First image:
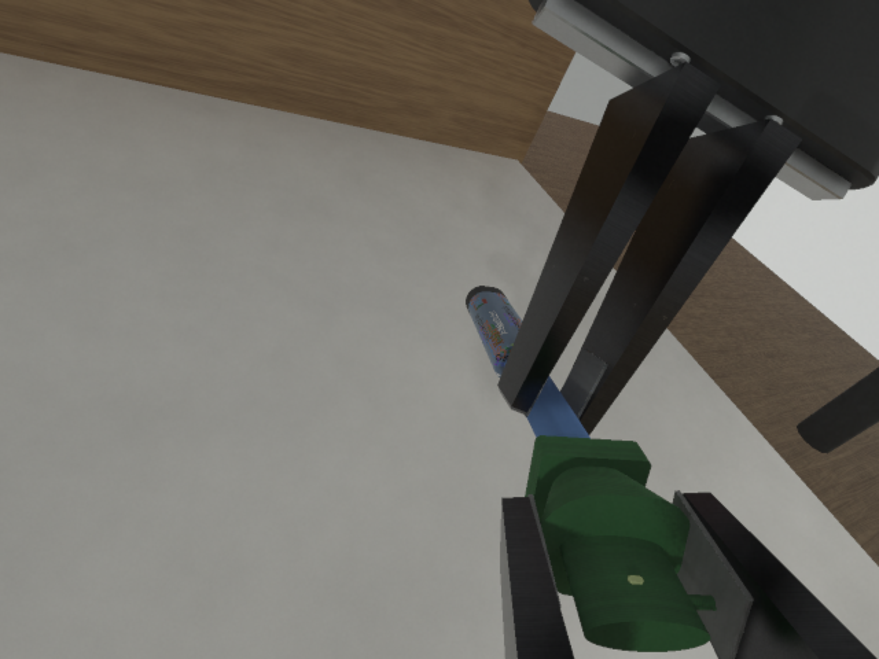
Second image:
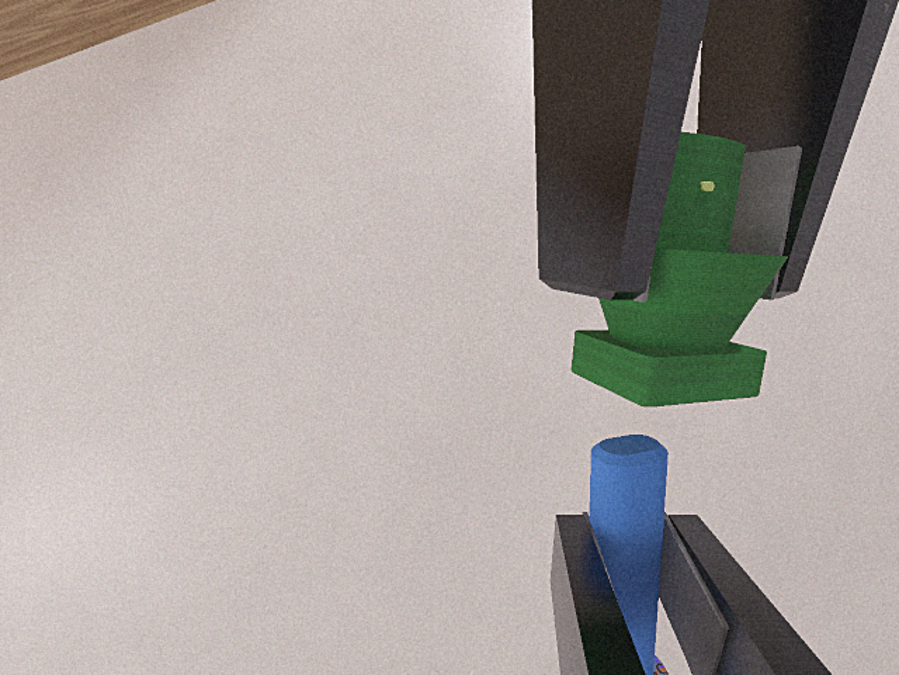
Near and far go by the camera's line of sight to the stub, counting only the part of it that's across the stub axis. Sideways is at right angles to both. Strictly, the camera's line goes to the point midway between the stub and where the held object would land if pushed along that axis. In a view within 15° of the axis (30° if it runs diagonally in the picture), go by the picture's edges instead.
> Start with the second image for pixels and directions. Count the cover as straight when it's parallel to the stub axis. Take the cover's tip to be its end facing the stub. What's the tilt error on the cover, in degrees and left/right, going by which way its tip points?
4° left
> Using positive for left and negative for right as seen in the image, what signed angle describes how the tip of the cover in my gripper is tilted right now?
4°
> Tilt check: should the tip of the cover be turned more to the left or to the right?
right
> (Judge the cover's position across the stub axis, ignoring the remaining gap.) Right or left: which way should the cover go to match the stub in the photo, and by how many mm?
Left, 4.8 mm
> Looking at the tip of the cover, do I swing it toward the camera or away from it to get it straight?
Away
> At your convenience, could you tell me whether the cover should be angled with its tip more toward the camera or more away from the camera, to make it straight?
Away
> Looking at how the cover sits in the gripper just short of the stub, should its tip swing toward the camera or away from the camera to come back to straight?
Its tip should swing 4° away from the camera.
